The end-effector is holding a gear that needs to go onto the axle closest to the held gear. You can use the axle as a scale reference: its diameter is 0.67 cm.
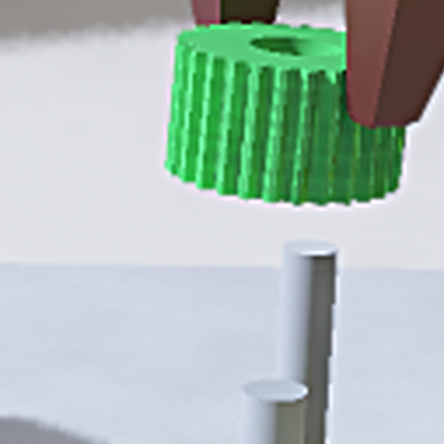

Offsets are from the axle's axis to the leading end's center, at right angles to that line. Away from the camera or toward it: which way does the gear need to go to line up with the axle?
toward
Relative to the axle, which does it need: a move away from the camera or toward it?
toward
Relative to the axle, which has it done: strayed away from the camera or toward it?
away
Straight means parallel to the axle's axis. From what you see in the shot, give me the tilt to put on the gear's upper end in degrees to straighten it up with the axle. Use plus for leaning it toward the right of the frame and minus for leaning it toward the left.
-3°
